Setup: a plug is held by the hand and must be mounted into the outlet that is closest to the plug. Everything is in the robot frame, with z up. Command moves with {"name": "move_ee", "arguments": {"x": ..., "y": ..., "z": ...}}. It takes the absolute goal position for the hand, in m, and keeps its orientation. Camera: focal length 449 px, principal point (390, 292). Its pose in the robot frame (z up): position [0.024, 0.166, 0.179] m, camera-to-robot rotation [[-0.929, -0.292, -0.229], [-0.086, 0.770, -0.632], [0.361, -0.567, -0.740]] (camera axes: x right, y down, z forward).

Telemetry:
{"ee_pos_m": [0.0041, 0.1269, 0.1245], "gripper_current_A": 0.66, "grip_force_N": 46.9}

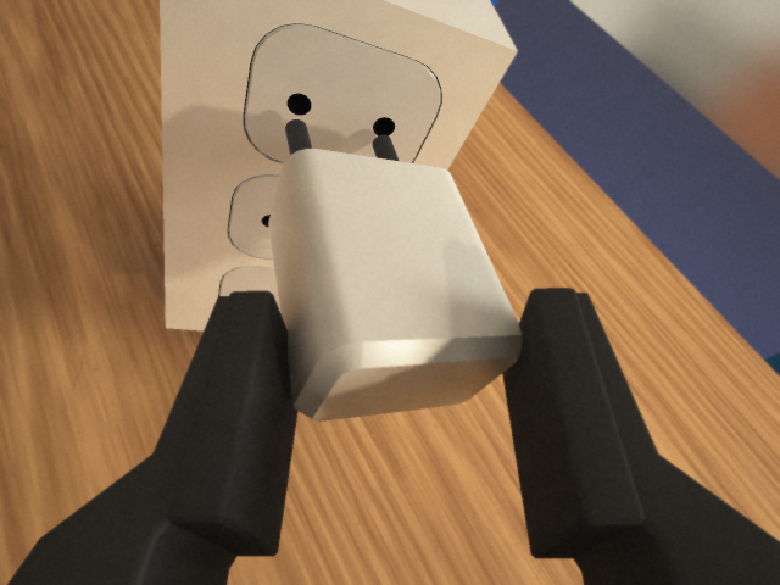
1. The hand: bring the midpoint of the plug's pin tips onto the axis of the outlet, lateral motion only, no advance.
{"name": "move_ee", "arguments": {"x": 0.0035, "y": 0.1268, "z": 0.1256}}
